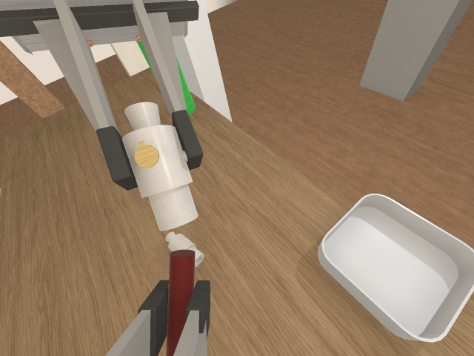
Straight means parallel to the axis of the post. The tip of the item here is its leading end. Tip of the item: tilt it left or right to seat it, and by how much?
Left by 19°
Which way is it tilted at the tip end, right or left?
right
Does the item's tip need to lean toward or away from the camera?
It needs to lean toward the camera.
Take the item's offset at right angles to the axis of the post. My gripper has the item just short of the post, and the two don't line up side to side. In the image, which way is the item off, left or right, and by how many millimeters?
Left, 2.4 mm
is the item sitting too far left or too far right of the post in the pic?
too far left
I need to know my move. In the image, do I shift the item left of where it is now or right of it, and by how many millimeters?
Right of it, 2.4 mm
